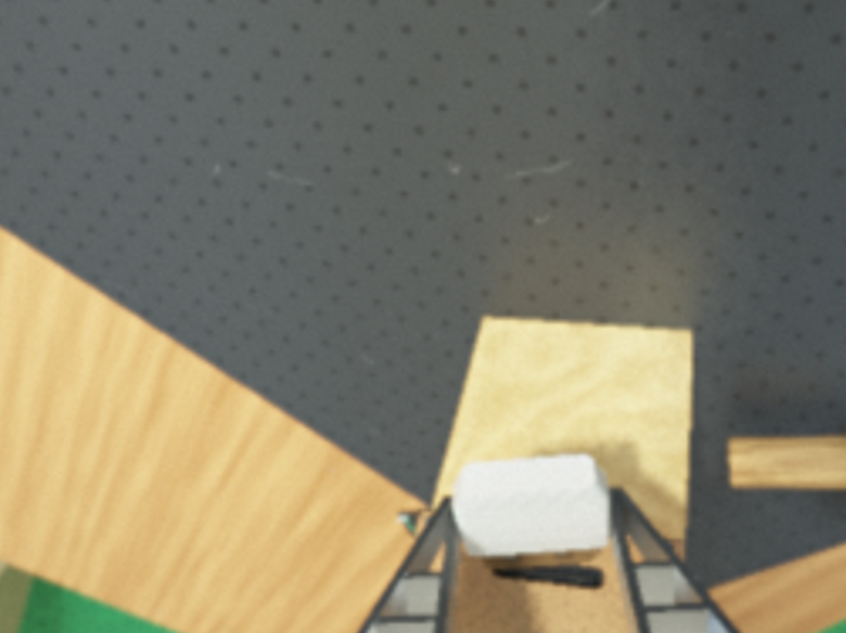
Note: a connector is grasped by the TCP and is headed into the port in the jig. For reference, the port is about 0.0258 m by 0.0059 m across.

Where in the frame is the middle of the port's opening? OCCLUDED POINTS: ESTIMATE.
x=548, y=572

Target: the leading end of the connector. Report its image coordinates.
x=539, y=554

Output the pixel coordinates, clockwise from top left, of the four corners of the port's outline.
x=494, y=554, x=606, y=568, x=604, y=591, x=490, y=577

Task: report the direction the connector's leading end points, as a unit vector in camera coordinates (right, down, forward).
[0.12, 0.64, 0.76]

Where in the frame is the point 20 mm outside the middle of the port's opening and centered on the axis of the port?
x=544, y=522

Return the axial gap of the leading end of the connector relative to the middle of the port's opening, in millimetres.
7

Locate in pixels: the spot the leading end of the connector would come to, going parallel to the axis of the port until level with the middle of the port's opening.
x=540, y=571

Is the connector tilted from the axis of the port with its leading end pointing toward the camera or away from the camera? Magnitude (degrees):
7° away

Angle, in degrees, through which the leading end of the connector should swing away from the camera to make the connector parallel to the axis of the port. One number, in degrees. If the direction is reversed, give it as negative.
-7

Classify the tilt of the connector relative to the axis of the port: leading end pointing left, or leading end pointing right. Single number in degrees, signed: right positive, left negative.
2

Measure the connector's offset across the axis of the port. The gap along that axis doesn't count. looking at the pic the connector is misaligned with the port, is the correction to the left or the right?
to the right

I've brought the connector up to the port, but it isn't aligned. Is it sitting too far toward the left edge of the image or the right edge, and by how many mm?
The left edge, 2 mm

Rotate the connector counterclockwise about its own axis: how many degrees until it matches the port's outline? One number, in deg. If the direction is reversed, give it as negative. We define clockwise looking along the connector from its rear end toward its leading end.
-11

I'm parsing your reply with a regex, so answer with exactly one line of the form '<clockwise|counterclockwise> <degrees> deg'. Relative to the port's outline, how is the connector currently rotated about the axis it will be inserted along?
counterclockwise 11 deg

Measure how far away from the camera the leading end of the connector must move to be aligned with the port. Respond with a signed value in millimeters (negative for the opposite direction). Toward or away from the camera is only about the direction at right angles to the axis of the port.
0
